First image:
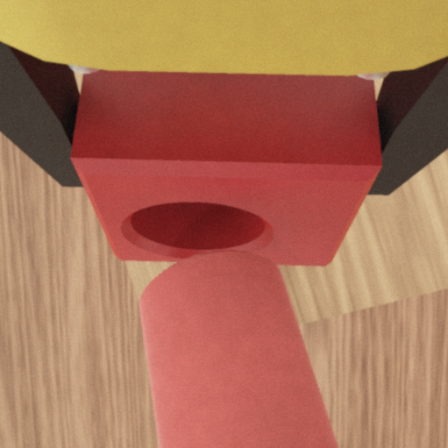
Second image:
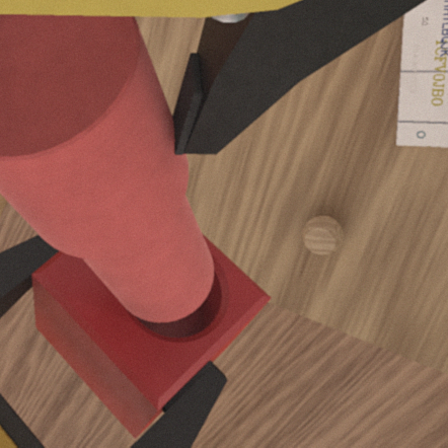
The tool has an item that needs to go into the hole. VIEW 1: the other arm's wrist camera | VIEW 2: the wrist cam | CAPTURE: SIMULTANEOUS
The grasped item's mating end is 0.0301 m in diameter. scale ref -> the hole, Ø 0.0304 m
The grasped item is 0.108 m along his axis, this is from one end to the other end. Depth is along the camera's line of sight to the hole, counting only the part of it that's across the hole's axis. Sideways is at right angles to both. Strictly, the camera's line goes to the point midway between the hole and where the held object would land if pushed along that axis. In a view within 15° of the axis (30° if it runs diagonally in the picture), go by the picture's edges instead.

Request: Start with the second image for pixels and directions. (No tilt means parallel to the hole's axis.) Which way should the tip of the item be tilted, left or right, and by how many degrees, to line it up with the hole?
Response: Left, 18 degrees

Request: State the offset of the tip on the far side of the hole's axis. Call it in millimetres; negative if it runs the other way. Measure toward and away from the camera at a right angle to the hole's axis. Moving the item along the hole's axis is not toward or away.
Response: -2.9

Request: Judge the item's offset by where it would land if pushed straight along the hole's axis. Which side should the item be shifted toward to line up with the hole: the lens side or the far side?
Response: the far side
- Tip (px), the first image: (210, 289)
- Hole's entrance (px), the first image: (197, 234)
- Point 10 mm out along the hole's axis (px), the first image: (195, 276)
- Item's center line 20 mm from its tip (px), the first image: (231, 379)
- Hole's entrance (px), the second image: (174, 288)
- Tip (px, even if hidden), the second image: (163, 273)
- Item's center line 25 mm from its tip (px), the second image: (143, 242)
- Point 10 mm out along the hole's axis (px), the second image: (179, 277)
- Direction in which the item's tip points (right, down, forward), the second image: [0.34, 0.45, 0.83]
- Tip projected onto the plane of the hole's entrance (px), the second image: (156, 289)
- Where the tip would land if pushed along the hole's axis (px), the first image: (212, 227)
